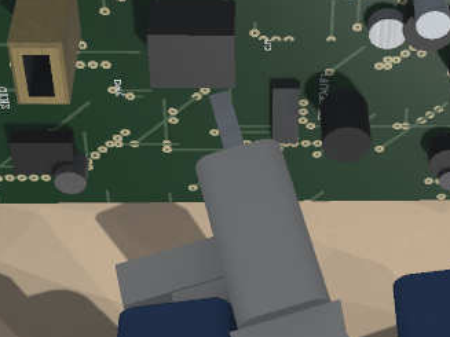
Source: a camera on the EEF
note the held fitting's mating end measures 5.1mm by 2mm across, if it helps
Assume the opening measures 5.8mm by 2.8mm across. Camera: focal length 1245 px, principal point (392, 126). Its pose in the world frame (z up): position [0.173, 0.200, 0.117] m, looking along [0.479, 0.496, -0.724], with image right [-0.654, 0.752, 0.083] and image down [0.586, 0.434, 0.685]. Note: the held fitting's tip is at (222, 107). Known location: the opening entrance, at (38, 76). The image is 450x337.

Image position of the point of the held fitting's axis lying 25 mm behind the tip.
(279, 301)

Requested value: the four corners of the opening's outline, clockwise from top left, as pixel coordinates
(21, 55), (49, 55), (55, 96), (28, 96)

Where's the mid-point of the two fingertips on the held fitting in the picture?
(317, 315)

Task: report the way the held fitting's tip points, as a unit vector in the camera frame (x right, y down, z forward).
[-0.30, -0.72, 0.62]

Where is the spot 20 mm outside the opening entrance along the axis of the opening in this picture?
(12, 216)

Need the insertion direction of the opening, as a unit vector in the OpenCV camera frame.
[-0.08, -0.68, 0.72]

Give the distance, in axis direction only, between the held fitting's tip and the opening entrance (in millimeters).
3.9 mm

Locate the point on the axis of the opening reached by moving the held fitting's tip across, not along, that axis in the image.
(34, 101)

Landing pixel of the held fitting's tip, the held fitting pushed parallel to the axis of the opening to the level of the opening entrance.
(223, 83)

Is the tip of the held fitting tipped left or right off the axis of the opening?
Left

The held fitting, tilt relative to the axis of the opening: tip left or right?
Left

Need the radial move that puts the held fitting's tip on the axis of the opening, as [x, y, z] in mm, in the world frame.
[10.7, -15.9, 0.0]

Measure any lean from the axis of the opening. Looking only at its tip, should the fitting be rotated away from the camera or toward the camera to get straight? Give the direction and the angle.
Away from the camera, 3°

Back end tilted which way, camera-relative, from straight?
Away from the camera.

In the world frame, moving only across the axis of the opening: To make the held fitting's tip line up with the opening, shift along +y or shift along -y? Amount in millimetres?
-y, 15.9 mm

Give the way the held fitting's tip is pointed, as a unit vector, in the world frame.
[0.07, -0.23, -0.97]

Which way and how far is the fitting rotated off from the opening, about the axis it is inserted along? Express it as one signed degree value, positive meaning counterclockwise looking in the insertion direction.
+9°

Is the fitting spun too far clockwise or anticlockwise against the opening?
anticlockwise

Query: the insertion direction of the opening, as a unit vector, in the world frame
[0.00, 0.00, -1.00]

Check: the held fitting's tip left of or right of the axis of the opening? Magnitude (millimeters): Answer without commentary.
Right, 19.1 mm

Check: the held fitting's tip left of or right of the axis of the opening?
Right
